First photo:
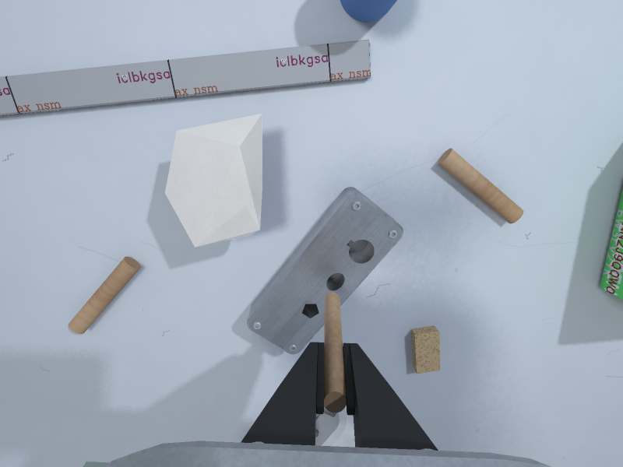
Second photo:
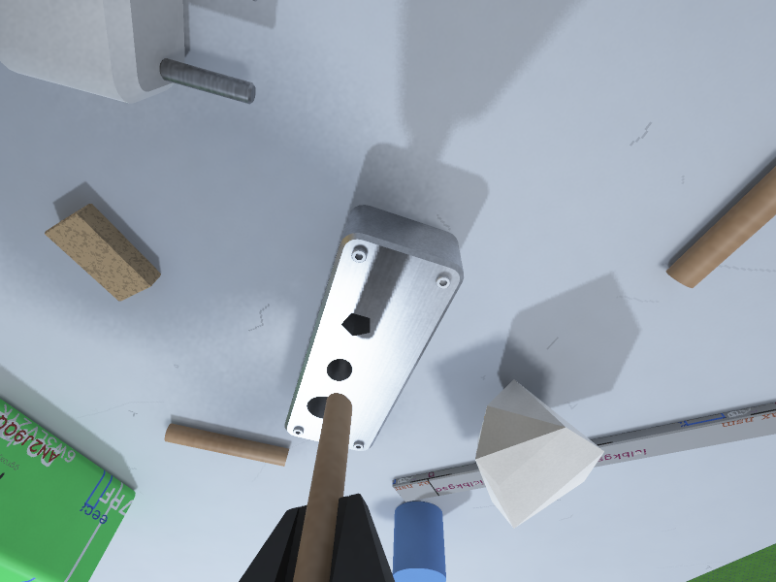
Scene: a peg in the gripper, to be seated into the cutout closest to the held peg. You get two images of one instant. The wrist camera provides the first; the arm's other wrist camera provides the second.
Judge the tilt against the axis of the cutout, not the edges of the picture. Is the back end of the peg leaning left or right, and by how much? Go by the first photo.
Left, 6°
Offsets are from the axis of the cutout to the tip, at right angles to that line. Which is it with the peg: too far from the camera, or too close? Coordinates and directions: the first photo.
Too far from the camera, 0.9 mm.
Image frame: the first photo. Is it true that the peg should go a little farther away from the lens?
No
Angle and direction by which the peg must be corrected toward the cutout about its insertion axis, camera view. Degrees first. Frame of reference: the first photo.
38° clockwise
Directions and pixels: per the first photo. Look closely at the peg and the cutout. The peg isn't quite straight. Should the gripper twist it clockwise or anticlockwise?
clockwise
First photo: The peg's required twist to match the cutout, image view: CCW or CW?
CW
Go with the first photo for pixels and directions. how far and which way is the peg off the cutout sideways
3.6 mm left
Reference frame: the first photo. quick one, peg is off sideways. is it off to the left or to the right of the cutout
to the left
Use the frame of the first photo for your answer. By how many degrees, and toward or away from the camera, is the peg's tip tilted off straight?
5 degrees, toward the camera.
